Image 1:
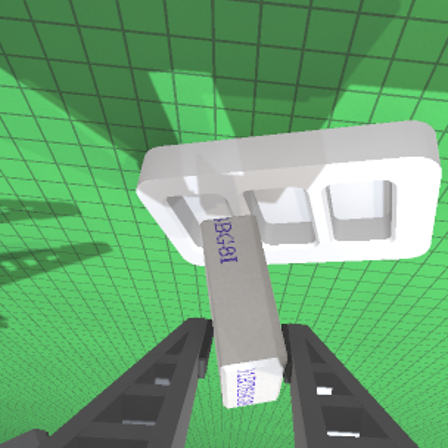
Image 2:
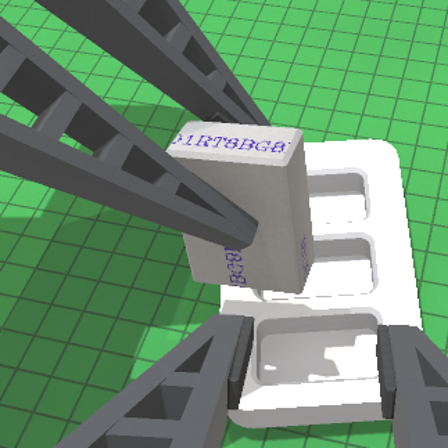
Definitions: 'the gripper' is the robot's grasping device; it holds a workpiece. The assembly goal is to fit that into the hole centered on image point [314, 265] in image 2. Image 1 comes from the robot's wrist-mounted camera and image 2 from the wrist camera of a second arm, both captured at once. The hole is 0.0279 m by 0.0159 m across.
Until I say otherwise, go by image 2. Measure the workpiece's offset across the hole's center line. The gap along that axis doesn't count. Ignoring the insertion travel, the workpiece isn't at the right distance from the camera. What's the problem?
It's too close to the camera.
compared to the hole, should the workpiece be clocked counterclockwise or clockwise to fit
counterclockwise
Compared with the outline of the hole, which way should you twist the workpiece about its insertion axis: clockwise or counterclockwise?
Twist it counterclockwise.
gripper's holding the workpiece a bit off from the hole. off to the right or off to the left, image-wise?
to the left
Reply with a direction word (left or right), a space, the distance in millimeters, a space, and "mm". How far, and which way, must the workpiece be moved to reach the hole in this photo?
right 13.6 mm
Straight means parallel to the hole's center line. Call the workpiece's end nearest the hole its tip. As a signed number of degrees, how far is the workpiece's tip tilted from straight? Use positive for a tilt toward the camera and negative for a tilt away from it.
+15°
